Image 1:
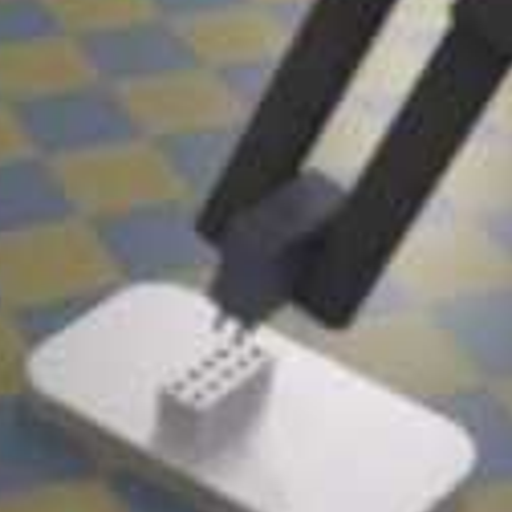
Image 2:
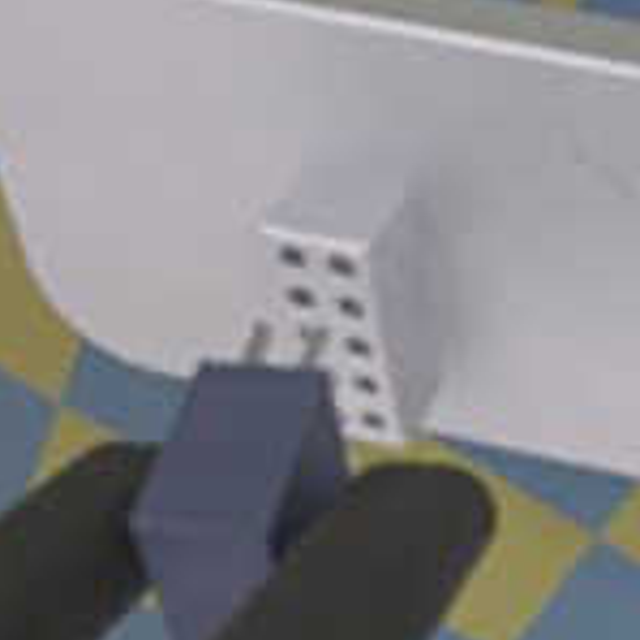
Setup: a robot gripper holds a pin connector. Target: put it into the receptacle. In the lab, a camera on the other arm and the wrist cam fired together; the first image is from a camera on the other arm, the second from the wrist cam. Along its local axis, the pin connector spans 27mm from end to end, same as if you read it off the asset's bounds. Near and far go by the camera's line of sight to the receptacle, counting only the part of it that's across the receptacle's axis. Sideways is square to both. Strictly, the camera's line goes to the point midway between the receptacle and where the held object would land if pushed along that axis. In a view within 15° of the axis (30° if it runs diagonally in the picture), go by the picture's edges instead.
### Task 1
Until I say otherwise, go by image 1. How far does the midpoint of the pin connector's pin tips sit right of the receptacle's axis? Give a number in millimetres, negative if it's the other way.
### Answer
6.7
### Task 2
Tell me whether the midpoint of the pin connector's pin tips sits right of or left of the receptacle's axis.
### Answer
right
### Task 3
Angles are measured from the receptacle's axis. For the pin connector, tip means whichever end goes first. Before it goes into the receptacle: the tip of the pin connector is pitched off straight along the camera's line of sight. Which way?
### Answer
Away from the lens
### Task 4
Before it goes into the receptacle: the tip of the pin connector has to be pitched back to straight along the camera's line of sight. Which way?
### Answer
Toward the lens
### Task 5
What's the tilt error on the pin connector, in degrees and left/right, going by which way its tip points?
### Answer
10° left
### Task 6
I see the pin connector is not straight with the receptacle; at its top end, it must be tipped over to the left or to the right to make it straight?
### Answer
It must be tipped to the left.
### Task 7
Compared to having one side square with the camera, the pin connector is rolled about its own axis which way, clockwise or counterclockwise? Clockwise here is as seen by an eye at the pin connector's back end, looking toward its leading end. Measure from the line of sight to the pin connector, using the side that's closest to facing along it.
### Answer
clockwise
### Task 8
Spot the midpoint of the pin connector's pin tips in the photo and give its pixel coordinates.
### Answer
(257, 314)
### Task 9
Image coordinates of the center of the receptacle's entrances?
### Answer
(218, 368)
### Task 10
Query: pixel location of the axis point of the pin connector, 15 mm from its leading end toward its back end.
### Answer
(277, 257)
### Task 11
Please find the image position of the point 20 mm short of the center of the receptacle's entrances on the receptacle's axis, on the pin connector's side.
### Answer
(227, 287)
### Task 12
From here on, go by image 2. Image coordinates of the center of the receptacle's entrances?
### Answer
(334, 344)
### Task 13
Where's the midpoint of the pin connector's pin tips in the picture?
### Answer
(312, 414)
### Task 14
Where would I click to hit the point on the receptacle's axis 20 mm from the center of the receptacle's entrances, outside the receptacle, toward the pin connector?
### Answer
(240, 481)
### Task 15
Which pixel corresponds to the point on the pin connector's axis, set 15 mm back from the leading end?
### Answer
(269, 532)
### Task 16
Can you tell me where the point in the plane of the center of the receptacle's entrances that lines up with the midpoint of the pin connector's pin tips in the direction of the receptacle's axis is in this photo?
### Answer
(375, 321)
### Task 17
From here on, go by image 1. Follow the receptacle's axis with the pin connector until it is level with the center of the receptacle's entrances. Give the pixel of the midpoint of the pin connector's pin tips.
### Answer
(249, 369)
